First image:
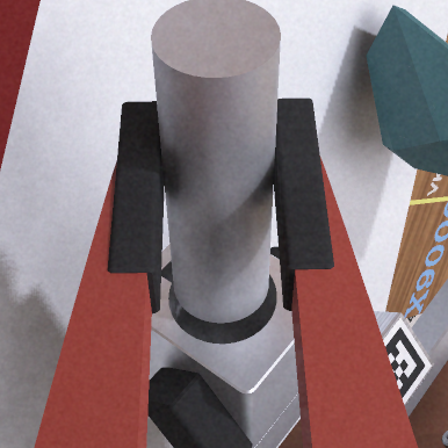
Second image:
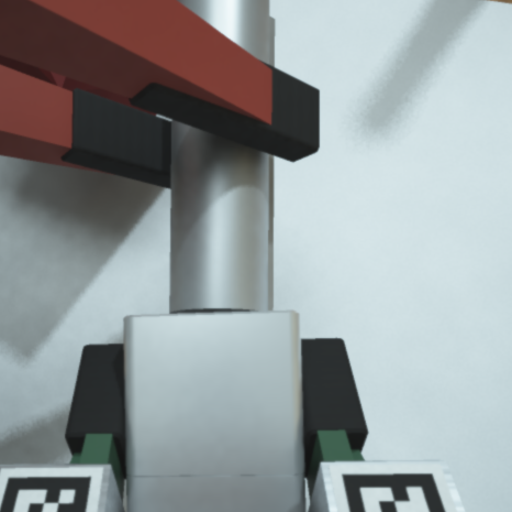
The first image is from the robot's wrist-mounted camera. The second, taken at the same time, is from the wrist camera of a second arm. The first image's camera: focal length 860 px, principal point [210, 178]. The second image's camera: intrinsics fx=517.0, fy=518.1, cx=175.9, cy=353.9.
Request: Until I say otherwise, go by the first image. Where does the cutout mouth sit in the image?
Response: [222, 296]

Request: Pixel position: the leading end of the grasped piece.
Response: [221, 282]

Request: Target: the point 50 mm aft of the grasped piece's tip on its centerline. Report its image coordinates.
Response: [217, 98]

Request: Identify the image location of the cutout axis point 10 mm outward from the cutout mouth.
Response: [220, 267]

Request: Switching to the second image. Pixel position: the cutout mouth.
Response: [210, 322]

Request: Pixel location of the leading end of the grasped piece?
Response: [218, 314]

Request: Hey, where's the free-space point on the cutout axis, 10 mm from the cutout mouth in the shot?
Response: [209, 270]

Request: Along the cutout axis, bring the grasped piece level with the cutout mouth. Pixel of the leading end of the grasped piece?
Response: [218, 323]

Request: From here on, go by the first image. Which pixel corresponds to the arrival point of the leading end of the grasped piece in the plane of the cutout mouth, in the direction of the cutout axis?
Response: [221, 287]

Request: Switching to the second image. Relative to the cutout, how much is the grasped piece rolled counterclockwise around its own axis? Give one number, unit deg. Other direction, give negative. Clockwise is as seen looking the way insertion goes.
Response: -51

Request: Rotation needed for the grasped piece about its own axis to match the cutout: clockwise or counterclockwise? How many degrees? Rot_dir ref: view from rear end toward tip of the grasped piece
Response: counterclockwise, 51°

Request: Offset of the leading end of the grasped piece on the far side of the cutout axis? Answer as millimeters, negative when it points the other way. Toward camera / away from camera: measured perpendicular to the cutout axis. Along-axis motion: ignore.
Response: 2

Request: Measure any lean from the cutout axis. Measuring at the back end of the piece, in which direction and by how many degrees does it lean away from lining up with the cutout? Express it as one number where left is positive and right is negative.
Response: -2°

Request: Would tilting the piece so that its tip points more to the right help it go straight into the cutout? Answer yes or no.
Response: yes

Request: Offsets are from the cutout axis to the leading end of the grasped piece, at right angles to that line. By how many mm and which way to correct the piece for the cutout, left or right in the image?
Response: 1 mm left

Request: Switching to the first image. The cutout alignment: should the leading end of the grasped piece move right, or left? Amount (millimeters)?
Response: 0 mm

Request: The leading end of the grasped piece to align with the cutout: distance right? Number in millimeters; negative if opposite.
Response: 0

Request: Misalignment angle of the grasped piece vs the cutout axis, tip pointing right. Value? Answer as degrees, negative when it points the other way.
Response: -1
